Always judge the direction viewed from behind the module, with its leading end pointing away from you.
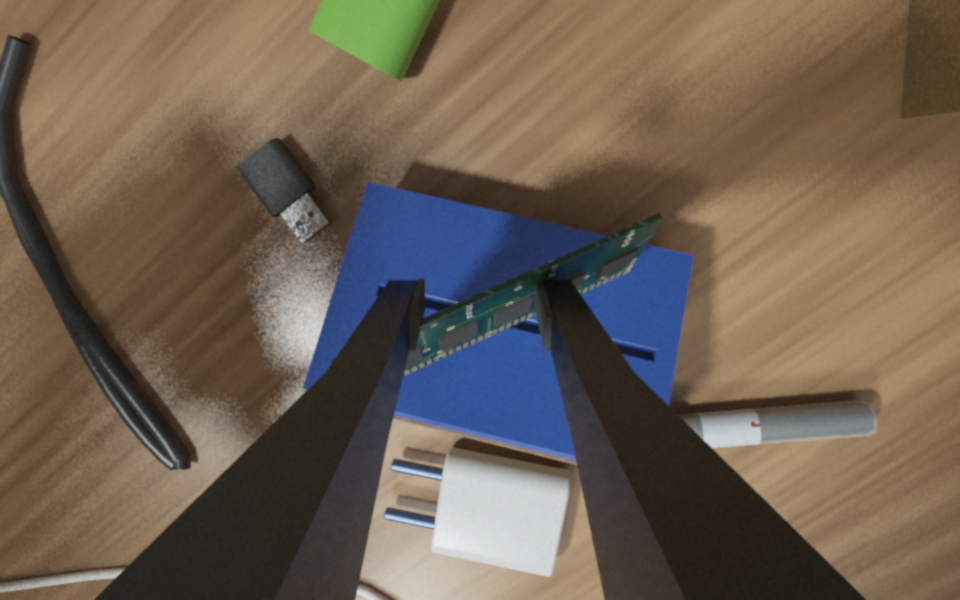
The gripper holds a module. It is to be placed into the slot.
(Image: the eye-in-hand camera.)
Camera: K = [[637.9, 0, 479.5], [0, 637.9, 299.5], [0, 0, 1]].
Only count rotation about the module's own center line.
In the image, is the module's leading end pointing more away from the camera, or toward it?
Away
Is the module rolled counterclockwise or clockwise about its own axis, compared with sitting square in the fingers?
Counterclockwise
